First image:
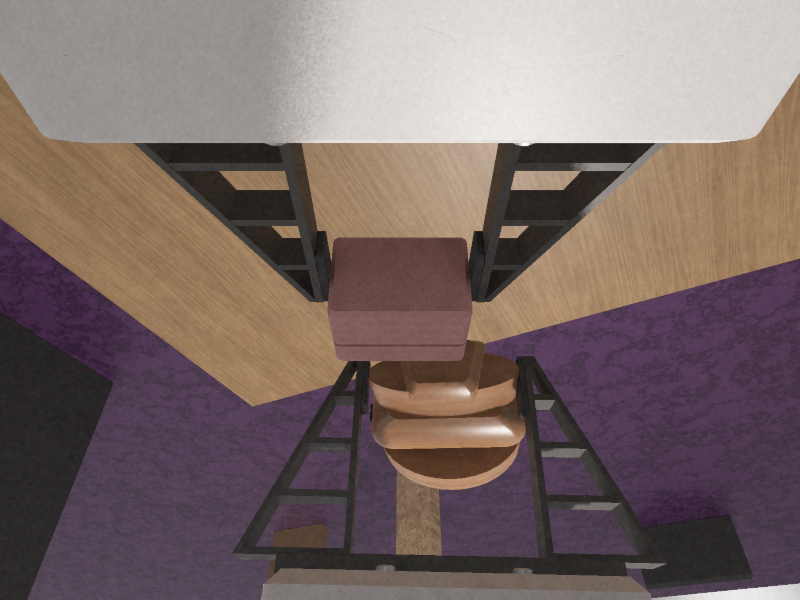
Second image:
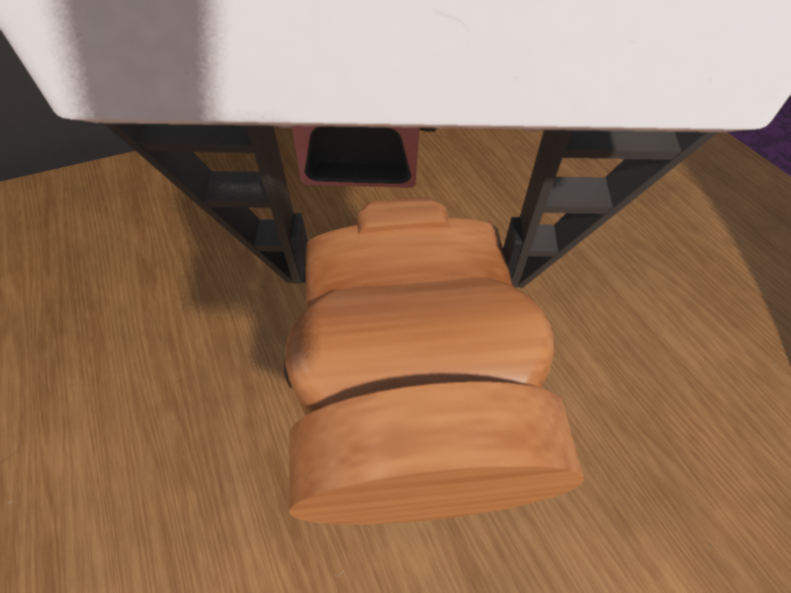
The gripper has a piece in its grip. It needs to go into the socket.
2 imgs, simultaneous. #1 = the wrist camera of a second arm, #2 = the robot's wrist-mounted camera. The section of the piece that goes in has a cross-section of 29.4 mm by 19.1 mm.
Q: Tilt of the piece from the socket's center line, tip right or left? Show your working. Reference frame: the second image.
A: Tip at (399, 217)
50 mm back along its center line: (423, 391)
If it were straight, that would be at (394, 392)
The difference has a component of 27.9 px right
At about 4.54 px/mm, that's 27.9 / 4.54 = 6.1 mm
Its rear end leans asin(6.1 / 50) = 7° that way, so its tip points left
So: left

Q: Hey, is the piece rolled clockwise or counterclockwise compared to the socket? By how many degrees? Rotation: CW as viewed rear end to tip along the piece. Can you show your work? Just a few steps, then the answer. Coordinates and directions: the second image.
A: Across its tip, its midline runs from (357, 221) to (441, 214)
Matched to the socket, that would run from (357, 220) to (441, 215)
So it's rolled about 1° counterclockwise
So: 1 deg counterclockwise

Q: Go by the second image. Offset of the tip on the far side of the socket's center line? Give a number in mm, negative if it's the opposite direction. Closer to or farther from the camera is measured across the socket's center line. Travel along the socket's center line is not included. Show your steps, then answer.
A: The second image: tip at (399, 217), socket at (356, 156)
The first image: tip at (440, 361), socket at (399, 322)
Let g be the gap along the axis, d the offset away from the second image's camera, and s the offset to the right in the second image
s ≈ 13.0 mm
In the second image it looks 14.7 mm out along the axis: 0.69 g + 0.72 d - 0.04 s = 14.7
In the first image it looks 12.7 mm out along the axis: 0.52 g - 0.85 d - 0.04 s = 12.7
Solving: g = 23.4 mm, d = -1.3 mm
So: -1.3

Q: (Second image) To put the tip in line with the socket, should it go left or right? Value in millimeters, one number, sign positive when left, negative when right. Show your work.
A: Tip at (399, 217), socket at (356, 156)
Gap along the axis ≈ 23.5 mm
Pushed straight in, it lands at (401, 155)
Its miss has a component of 44.6 px right
Scale that way ≈ 3.44 px/mm
Offset = 44.6 / 3.44 = 13.0 mm
So: 13.0

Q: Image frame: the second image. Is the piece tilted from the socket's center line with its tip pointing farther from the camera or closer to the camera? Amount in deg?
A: 1 deg farther

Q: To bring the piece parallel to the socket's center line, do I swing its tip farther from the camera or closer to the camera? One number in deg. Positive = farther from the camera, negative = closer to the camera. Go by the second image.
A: -1
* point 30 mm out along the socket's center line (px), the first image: (399, 368)
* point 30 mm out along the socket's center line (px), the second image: (349, 237)
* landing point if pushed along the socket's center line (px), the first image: (445, 323)
